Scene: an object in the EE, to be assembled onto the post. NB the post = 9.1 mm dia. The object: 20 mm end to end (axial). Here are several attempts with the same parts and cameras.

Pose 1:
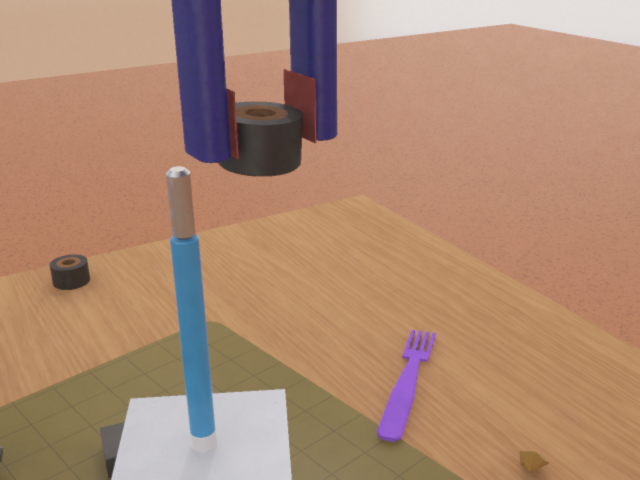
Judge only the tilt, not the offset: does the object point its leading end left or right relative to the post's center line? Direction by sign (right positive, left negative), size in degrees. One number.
-4
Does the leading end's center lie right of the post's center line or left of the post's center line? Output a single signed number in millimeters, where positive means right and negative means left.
30.8
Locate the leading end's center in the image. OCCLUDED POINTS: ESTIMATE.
[259, 162]
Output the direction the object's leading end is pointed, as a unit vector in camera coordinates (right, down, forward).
[-0.05, 0.90, 0.42]

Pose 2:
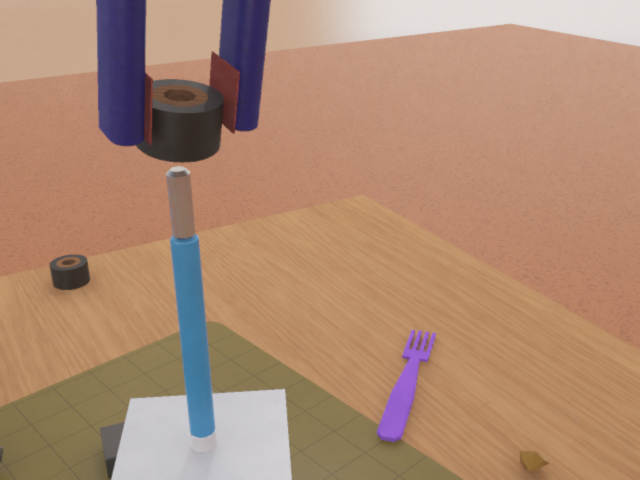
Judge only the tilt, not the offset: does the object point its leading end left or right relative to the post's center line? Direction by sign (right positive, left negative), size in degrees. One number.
-7
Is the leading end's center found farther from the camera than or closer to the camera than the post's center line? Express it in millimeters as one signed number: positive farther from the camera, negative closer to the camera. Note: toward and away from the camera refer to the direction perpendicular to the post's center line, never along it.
1.9
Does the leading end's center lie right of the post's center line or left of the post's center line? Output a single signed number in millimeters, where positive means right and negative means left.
0.9
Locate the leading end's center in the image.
[177, 144]
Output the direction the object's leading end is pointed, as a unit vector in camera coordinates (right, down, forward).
[-0.14, 0.84, 0.53]

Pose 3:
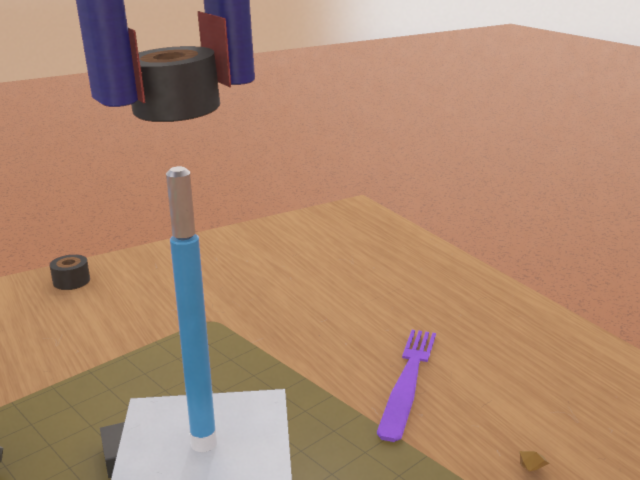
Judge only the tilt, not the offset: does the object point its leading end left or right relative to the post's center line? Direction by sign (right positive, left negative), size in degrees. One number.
3
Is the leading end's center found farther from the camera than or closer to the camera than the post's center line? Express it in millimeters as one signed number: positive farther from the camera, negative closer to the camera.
-0.8
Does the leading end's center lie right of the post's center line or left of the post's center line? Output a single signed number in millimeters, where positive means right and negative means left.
1.9
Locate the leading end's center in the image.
[177, 109]
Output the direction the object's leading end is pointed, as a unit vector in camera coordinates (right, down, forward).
[0.06, 0.90, 0.44]

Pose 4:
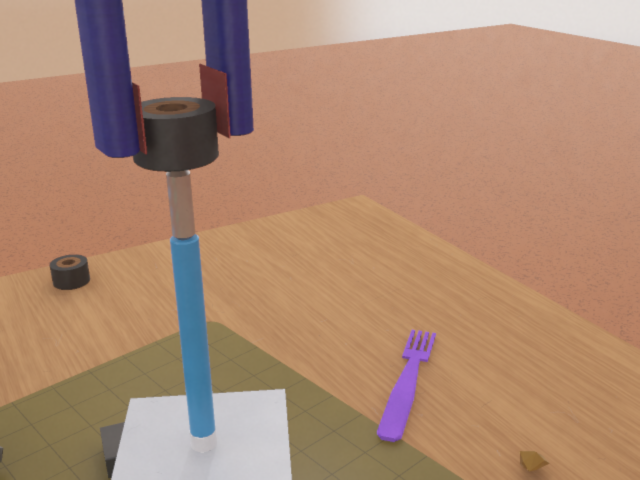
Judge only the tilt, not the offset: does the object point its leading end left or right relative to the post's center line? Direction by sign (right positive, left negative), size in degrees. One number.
0
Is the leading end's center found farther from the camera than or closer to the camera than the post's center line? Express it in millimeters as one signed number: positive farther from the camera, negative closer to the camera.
0.0
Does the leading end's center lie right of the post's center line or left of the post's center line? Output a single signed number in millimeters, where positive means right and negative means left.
0.0
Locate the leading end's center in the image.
[176, 158]
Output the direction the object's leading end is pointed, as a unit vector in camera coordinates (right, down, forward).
[0.01, 0.91, 0.41]

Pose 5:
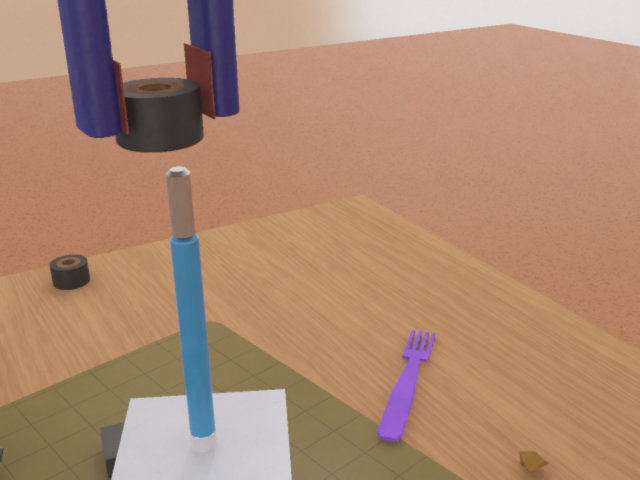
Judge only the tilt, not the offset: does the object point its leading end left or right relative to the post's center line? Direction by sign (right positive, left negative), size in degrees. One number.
0
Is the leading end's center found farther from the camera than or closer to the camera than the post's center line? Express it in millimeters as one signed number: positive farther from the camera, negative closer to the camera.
-1.9
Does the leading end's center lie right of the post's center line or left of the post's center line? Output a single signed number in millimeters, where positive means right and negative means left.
-5.1
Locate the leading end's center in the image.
[160, 140]
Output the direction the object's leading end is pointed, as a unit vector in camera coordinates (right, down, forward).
[0.01, 0.91, 0.41]

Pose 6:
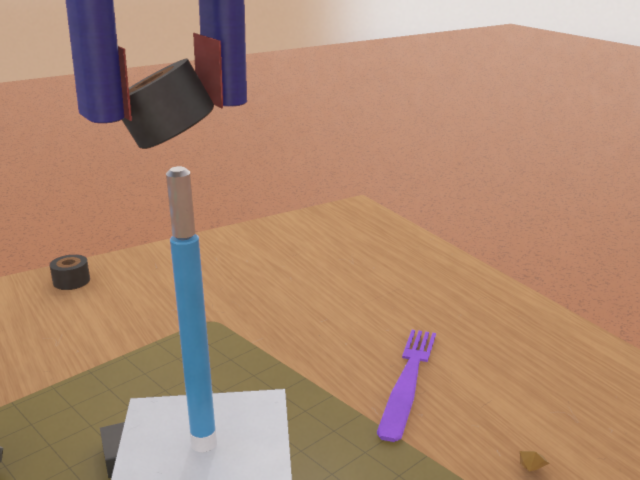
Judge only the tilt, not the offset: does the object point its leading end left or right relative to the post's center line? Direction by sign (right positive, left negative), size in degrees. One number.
26
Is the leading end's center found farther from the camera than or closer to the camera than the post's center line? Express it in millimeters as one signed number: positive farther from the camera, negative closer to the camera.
-1.3
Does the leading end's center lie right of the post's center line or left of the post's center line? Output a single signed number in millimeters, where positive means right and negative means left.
1.4
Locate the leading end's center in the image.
[177, 127]
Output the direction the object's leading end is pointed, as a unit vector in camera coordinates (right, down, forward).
[0.45, 0.81, 0.37]

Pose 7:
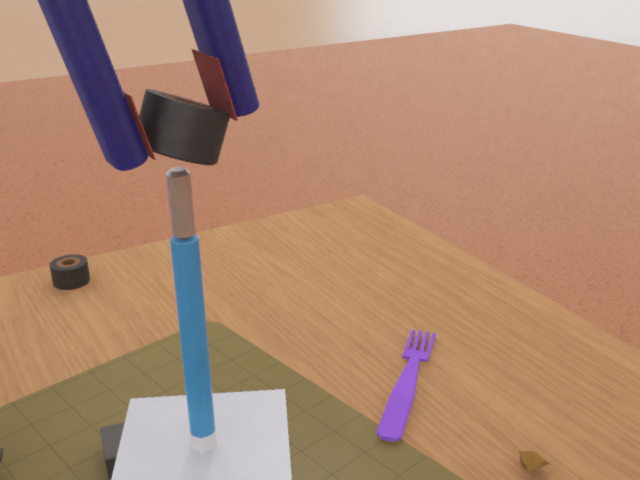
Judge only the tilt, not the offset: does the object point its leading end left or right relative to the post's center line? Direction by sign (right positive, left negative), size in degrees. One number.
-20
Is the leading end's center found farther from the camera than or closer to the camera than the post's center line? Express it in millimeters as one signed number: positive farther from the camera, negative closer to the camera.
-2.8
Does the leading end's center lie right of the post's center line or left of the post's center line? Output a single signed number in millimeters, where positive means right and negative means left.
-0.3
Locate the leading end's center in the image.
[175, 153]
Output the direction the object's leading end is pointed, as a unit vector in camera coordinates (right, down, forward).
[-0.29, 0.94, 0.19]
